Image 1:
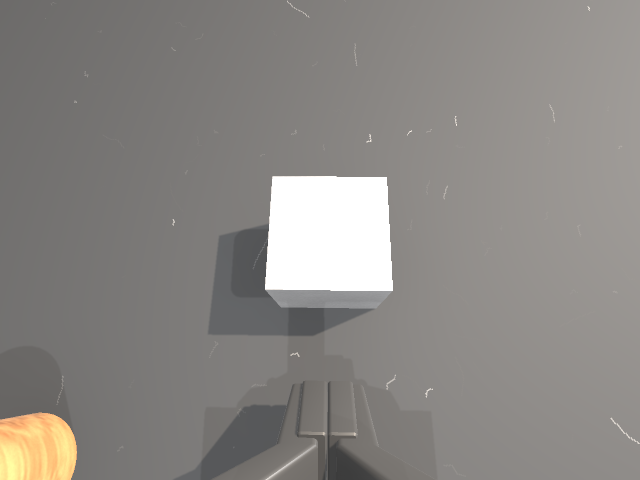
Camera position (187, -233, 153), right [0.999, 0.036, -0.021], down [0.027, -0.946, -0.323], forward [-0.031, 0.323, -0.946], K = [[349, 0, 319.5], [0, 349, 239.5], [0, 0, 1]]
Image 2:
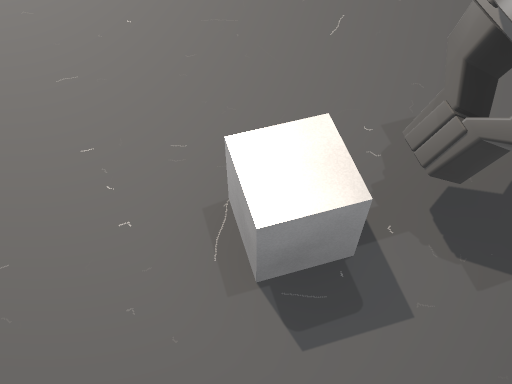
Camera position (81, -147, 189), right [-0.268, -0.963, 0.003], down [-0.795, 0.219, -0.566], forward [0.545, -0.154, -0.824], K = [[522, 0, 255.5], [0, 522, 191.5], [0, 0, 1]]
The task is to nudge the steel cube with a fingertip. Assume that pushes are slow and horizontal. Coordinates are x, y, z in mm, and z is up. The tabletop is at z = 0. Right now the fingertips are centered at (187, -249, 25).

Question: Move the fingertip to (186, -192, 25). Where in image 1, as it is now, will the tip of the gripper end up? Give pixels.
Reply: (327, 246)

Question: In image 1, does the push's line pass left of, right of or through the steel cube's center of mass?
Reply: Through it

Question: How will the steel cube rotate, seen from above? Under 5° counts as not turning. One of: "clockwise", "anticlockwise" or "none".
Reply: none

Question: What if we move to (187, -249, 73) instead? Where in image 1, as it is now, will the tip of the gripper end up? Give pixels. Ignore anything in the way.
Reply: (327, 448)
